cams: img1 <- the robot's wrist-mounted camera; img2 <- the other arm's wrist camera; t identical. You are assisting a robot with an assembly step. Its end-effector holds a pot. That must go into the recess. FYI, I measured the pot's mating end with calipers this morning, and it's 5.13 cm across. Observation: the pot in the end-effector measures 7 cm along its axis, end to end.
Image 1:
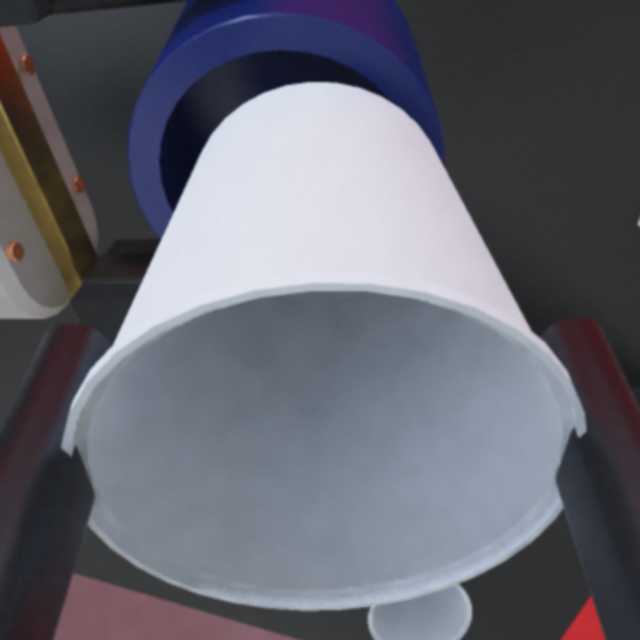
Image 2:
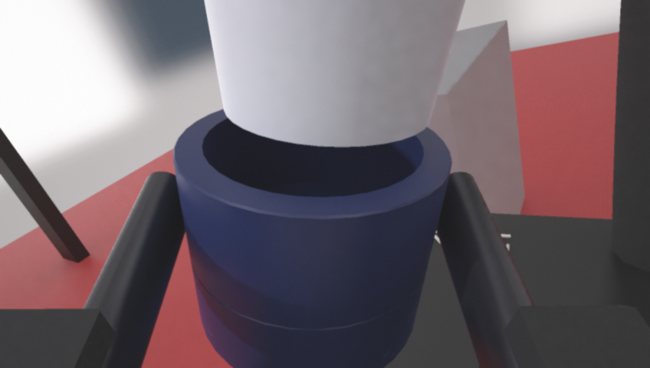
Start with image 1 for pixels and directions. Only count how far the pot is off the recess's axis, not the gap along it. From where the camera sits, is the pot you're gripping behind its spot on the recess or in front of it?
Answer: Behind
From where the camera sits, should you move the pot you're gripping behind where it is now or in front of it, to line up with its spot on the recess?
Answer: In front
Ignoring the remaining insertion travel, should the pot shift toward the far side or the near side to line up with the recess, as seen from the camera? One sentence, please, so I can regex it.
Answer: It should shift toward the near side.
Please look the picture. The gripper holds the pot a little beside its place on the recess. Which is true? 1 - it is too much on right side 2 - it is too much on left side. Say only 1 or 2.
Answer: 1
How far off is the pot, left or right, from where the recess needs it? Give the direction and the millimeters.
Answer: 6.7 mm right
